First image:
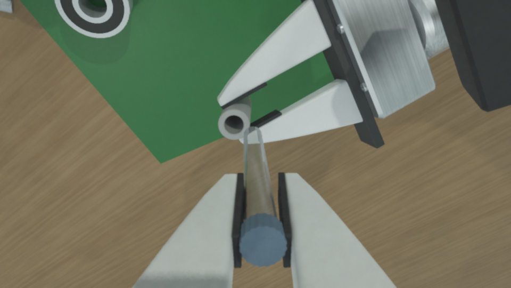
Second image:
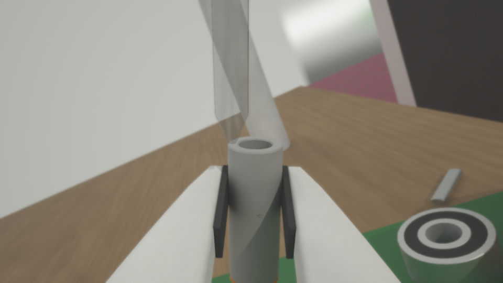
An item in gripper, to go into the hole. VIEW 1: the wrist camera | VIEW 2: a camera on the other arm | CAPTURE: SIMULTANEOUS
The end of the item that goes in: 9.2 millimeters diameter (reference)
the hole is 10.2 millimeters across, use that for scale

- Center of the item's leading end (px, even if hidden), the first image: (252, 130)
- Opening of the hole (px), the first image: (233, 124)
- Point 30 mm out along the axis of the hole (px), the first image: (229, 144)
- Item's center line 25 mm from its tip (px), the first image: (253, 146)
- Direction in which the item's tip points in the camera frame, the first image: [-0.03, -0.31, 0.95]
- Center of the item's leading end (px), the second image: (232, 142)
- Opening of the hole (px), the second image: (255, 143)
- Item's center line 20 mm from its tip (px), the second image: (231, 69)
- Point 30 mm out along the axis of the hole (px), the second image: (256, 39)
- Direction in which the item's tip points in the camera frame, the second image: [-0.01, 0.94, 0.34]
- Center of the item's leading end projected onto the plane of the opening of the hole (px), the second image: (232, 151)
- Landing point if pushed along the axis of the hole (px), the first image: (252, 129)

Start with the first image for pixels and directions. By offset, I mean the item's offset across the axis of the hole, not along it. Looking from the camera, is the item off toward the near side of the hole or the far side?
Far side

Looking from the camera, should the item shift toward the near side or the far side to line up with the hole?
Near side

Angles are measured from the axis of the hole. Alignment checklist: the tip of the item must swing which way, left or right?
right

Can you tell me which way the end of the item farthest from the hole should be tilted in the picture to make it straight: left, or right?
Left

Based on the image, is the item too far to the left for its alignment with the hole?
No

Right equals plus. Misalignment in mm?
10 mm

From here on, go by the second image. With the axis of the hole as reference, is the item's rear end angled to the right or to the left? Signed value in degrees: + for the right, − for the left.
0

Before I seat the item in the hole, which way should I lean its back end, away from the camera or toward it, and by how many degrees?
Away from the camera, by 3 degrees.

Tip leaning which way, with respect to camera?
Away from the camera.
